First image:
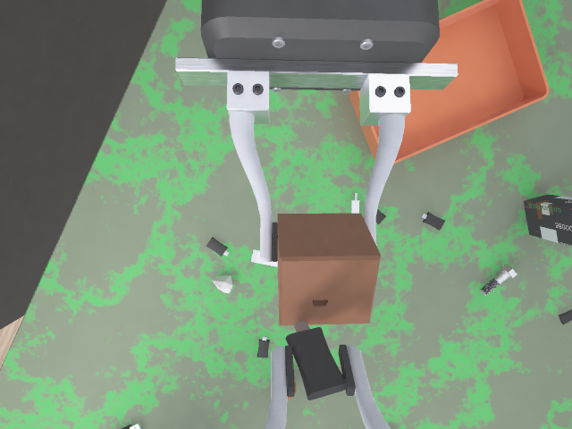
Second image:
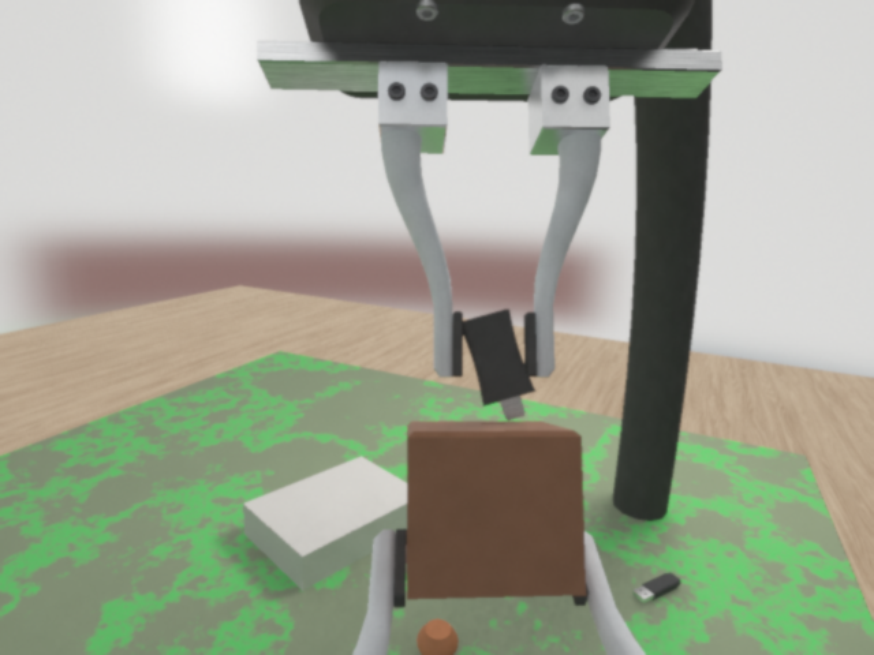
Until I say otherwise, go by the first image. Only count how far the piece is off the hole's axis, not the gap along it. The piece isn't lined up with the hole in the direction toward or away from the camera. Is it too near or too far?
Too far
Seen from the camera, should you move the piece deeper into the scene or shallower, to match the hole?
Shallower
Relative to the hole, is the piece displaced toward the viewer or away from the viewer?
Away from the viewer
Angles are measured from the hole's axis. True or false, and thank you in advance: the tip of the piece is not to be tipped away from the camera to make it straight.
False
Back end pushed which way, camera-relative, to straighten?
Toward the camera.
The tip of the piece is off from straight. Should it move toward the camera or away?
away
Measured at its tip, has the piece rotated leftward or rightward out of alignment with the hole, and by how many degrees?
Leftward, 14°
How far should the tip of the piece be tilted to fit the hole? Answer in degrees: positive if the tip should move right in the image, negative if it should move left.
+14°
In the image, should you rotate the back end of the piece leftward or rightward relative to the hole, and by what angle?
Leftward, 14°
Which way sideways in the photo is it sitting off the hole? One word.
left
